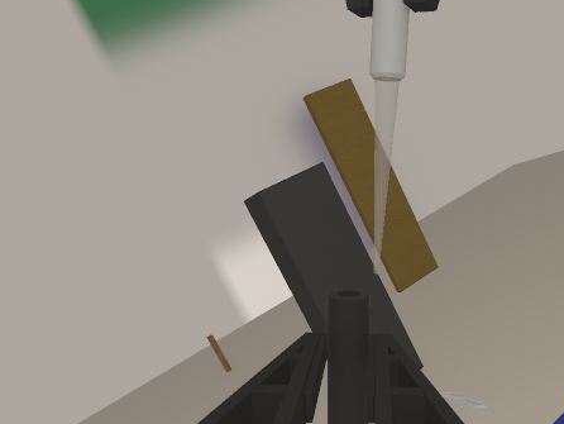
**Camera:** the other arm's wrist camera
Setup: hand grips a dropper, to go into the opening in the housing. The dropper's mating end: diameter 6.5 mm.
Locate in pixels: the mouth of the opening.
[348, 293]
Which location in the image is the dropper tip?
[376, 273]
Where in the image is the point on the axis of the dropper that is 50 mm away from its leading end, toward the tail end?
[386, 92]
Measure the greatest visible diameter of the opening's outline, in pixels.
24 px
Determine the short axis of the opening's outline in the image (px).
6 px
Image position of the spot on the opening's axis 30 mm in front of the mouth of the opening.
[349, 191]
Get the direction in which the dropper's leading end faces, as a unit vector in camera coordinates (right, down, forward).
[-0.06, 0.99, 0.16]
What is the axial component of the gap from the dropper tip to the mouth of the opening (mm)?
6.9 mm
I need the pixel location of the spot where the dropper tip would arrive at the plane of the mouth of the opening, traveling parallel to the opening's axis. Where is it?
[375, 296]
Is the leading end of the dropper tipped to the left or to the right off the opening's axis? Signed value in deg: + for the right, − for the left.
-2
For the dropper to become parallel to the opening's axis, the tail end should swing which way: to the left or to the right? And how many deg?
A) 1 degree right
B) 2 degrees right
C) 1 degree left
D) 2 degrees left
D
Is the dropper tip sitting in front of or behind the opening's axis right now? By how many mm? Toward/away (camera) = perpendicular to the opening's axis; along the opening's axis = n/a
In front, 3.1 mm
